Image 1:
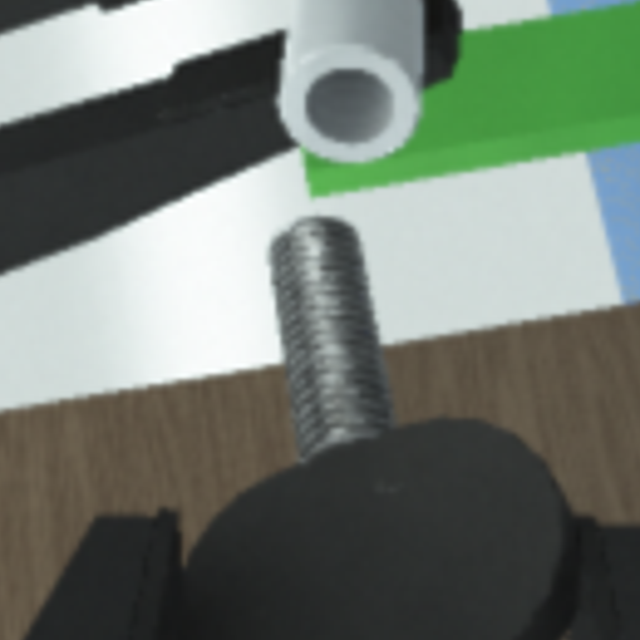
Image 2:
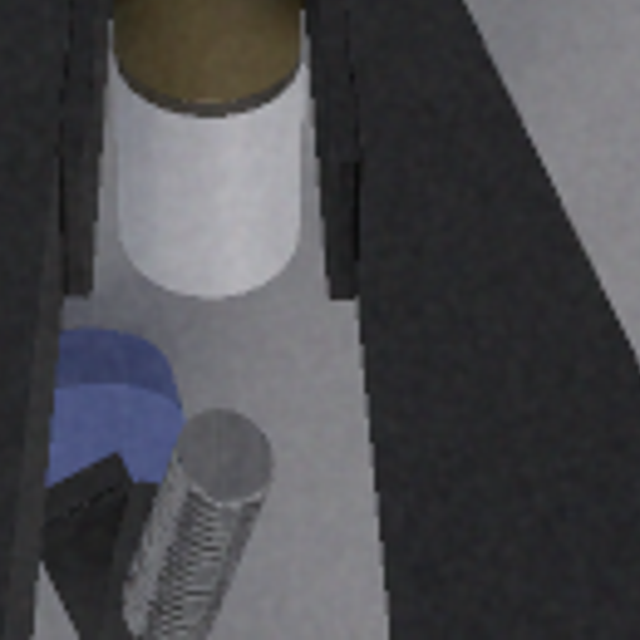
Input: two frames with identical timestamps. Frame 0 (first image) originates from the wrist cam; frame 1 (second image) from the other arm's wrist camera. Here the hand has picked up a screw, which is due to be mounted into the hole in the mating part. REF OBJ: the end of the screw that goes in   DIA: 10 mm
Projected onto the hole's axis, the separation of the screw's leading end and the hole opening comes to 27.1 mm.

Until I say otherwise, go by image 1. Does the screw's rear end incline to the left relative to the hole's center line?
no
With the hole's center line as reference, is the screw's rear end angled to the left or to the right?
right
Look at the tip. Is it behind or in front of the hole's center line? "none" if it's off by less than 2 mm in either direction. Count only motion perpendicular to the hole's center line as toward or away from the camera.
none
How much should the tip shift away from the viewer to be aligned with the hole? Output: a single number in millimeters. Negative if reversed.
0.5
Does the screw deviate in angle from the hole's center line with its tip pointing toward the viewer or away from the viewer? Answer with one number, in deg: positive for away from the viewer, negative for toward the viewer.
-8
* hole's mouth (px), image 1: (349, 106)
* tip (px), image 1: (313, 246)
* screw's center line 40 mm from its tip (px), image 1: (372, 578)
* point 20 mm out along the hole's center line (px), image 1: (341, 210)
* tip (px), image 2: (226, 454)
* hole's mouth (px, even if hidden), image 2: (209, 228)
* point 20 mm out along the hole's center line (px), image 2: (209, 383)
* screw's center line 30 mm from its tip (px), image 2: (163, 618)
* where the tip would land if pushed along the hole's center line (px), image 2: (226, 246)
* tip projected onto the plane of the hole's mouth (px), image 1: (328, 101)
